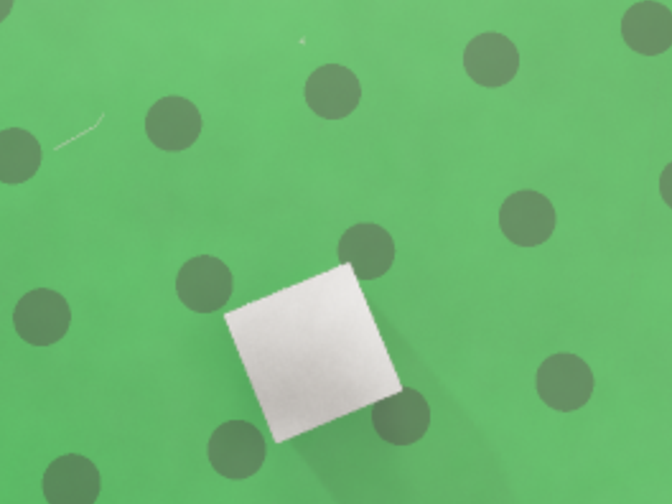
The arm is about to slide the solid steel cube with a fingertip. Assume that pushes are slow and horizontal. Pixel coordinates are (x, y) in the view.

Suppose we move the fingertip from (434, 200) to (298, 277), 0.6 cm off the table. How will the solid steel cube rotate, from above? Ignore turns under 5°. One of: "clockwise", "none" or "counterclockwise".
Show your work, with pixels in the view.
In the view, it goes mostly left.
The center of mass is at (311, 348).
The push's line passes above the center of mass.
Pushing left, above the center of mass, turns it counterclockwise.
Answer: counterclockwise
